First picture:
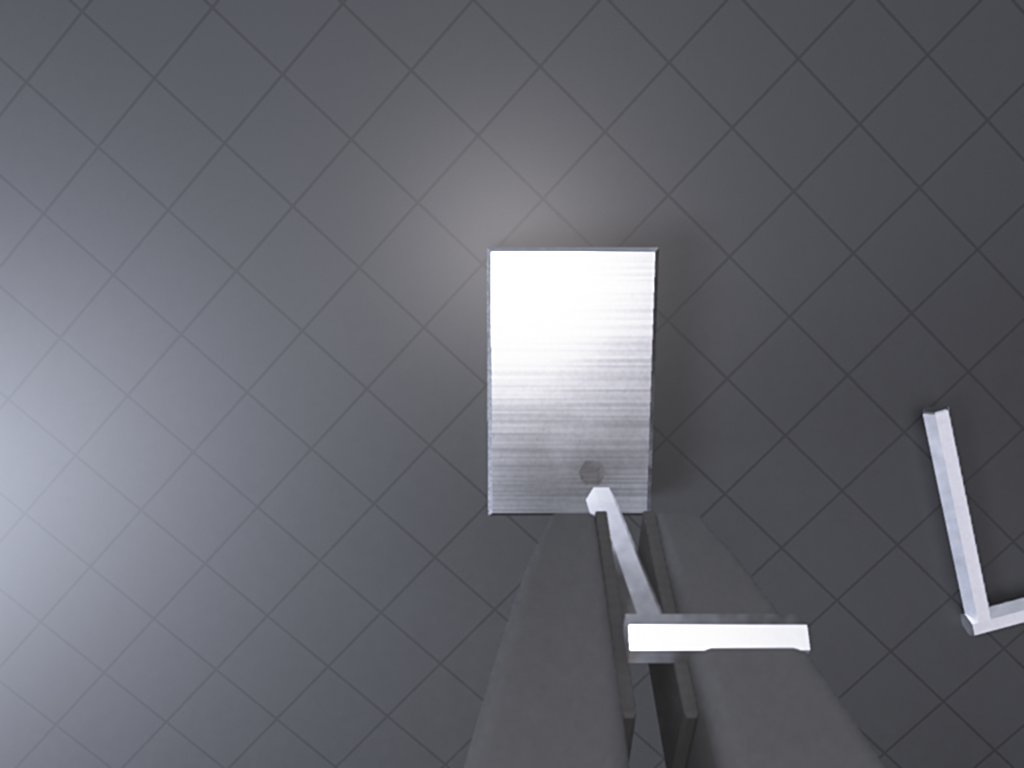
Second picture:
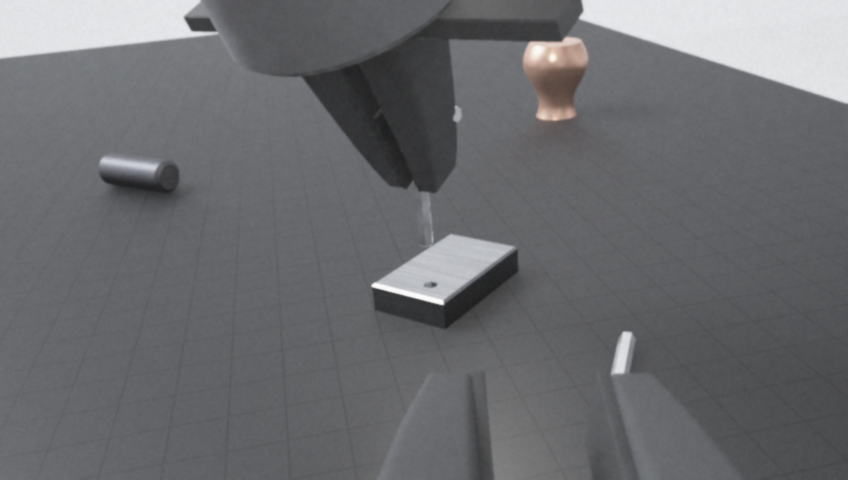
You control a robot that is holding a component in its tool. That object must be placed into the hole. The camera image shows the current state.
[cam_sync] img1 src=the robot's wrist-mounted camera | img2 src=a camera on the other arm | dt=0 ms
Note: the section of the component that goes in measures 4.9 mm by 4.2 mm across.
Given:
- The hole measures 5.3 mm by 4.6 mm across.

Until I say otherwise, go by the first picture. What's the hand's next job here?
It's lined up and straight, so guide it straight in.
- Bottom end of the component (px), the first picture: (600, 499)
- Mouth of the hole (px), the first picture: (592, 472)
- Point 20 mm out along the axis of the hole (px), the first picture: (605, 509)
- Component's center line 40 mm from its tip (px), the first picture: (641, 614)
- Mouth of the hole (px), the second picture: (430, 284)
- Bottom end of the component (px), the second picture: (426, 244)
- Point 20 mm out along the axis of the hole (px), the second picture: (425, 230)
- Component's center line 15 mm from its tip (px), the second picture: (422, 202)
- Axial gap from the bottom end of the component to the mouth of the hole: 15 mm
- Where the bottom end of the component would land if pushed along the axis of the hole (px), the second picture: (430, 284)
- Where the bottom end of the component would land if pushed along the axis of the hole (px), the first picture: (591, 472)
